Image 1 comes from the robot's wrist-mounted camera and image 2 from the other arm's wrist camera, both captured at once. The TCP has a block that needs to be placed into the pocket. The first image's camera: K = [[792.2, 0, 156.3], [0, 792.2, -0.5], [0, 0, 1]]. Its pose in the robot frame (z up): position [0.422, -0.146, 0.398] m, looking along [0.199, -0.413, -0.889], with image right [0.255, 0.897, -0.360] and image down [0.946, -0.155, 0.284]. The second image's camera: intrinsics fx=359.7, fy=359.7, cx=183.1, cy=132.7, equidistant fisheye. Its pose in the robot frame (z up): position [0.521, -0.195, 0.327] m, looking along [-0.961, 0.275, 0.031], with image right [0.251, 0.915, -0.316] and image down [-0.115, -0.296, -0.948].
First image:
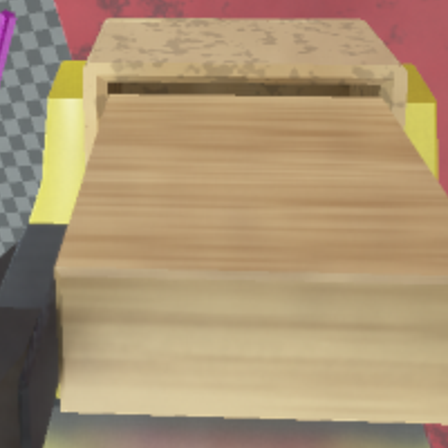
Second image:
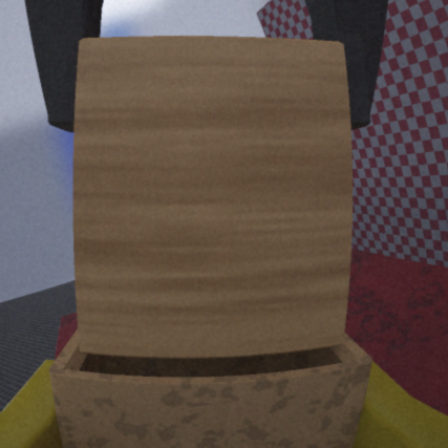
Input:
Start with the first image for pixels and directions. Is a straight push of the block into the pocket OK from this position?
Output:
Yes. It's lined up and straight, so push it straight in.
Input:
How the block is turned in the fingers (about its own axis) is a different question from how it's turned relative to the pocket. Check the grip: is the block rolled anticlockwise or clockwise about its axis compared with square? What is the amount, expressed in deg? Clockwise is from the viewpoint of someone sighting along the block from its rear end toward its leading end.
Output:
0°
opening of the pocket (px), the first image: (242, 138)
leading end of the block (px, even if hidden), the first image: (243, 143)
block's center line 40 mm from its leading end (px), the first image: (266, 306)
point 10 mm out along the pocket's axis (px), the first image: (246, 167)
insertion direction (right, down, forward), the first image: [0.05, -0.22, 0.97]
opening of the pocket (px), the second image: (211, 346)
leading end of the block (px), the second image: (211, 338)
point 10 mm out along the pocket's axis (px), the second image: (212, 292)
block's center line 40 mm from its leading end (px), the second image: (212, 92)
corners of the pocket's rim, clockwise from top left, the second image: (99, 324), (312, 319), (346, 356), (75, 365)
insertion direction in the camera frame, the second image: [0.00, 0.99, -0.11]
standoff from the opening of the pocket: 1.7 mm
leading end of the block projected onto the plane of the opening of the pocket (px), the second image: (211, 346)
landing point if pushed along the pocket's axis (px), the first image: (242, 138)
